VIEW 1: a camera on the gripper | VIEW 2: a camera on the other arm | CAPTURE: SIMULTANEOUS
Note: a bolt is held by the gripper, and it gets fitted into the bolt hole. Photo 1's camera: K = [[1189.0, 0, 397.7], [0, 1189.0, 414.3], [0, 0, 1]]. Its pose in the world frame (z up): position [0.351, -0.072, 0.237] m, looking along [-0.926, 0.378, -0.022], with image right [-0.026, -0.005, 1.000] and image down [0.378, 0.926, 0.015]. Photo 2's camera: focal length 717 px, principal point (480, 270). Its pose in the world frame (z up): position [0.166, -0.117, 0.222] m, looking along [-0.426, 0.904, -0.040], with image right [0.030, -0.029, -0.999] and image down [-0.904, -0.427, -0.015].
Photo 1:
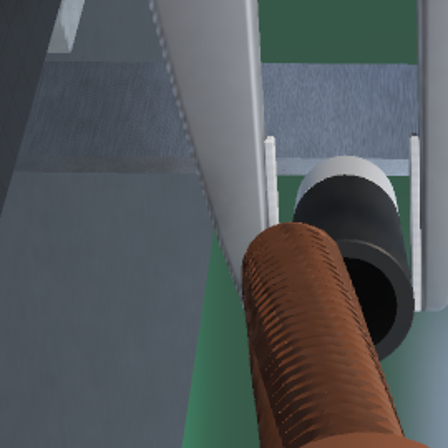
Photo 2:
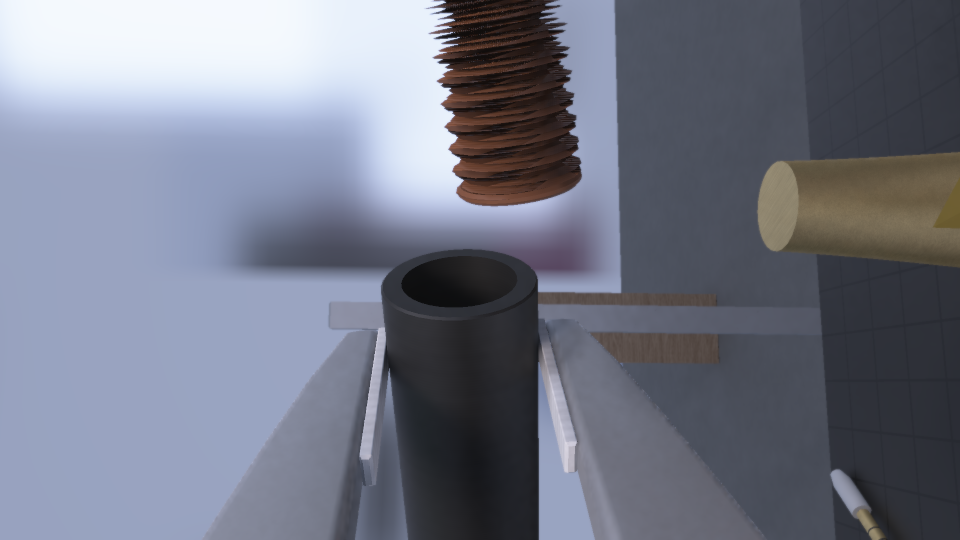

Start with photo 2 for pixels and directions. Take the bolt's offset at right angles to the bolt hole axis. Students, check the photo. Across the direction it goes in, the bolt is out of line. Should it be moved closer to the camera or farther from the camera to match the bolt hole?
Farther
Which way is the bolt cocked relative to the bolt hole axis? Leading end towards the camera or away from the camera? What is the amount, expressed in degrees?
towards, 4 degrees
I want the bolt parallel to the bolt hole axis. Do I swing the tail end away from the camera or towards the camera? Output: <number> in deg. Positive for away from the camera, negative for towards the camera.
-4
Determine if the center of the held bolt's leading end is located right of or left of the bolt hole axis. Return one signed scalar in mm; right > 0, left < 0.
+10.7
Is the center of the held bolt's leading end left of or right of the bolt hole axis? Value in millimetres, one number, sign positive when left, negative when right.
-10.7
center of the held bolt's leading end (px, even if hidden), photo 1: (291, 269)
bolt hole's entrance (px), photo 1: (346, 306)
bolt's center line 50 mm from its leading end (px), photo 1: (316, 375)
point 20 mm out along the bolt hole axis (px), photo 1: (347, 336)
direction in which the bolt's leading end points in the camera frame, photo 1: [-0.16, -0.44, 0.89]
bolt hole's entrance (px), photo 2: (459, 279)
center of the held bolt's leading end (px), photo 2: (519, 187)
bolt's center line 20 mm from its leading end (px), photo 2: (501, 53)
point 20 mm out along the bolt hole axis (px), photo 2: (453, 176)
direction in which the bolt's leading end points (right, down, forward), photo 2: [0.15, 0.92, 0.36]
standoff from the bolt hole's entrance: 22.3 mm
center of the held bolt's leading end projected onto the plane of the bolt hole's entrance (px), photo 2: (521, 314)
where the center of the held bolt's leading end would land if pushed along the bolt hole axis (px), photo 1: (296, 241)
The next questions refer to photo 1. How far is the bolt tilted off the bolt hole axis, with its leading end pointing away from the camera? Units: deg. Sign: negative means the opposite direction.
-3
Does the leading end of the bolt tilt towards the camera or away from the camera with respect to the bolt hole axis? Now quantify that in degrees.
towards, 3 degrees
